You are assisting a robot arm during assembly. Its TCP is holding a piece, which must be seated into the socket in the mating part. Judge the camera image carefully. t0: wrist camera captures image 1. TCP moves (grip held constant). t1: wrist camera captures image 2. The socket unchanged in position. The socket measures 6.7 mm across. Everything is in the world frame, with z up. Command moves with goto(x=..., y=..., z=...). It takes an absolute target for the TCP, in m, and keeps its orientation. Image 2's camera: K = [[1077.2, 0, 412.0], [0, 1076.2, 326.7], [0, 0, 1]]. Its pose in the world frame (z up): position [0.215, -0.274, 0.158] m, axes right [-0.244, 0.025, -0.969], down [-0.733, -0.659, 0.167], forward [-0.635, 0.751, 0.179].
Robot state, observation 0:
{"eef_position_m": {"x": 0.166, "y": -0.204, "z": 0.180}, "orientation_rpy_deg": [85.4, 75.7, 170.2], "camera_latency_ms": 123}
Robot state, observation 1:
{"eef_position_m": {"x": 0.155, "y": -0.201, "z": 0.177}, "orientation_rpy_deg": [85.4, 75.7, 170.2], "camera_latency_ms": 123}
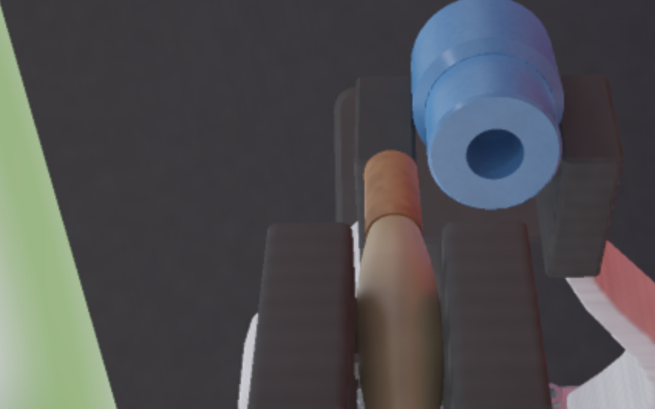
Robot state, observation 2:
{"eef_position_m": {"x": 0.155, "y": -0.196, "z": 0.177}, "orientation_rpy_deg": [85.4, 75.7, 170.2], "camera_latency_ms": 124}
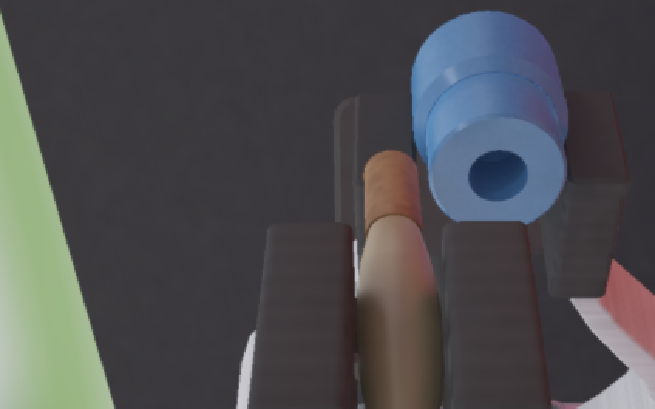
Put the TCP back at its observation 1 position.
goto(x=0.155, y=-0.201, z=0.177)
